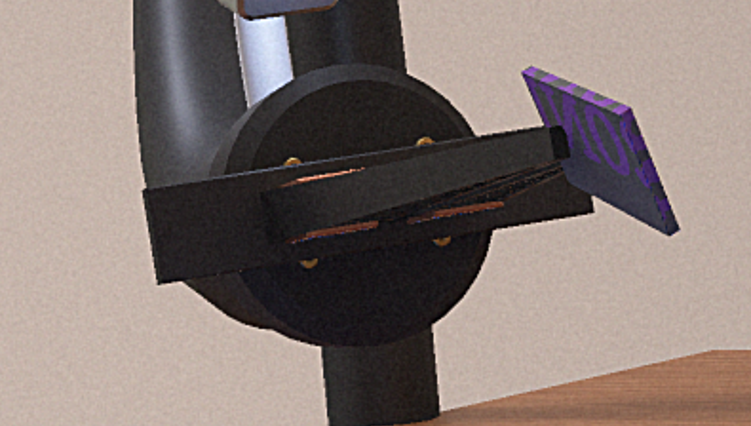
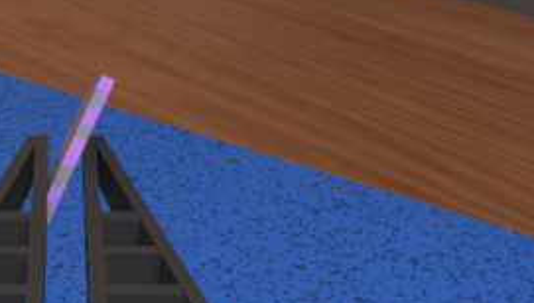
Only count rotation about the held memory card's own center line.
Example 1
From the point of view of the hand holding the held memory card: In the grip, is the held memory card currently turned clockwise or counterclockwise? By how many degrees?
25 degrees clockwise
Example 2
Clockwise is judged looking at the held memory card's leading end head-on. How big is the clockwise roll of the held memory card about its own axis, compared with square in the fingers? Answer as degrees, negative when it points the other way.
-25
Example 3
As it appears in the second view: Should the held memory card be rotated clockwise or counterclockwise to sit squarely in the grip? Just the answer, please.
counterclockwise
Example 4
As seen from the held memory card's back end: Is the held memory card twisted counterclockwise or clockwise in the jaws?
clockwise
